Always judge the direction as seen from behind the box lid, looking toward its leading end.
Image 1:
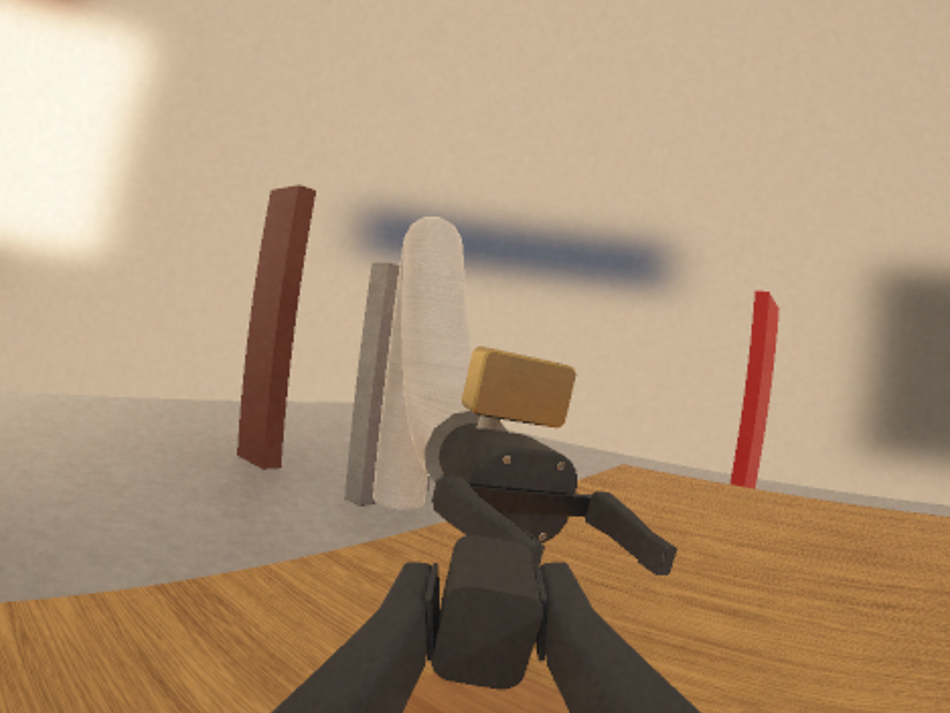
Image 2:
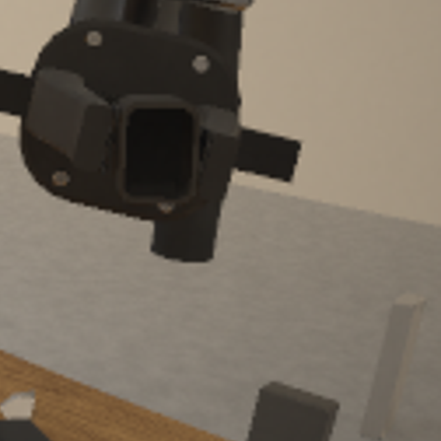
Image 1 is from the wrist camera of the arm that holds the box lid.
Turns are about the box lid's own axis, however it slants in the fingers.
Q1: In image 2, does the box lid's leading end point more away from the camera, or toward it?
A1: toward

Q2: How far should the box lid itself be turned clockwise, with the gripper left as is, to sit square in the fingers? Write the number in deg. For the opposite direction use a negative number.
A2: -12
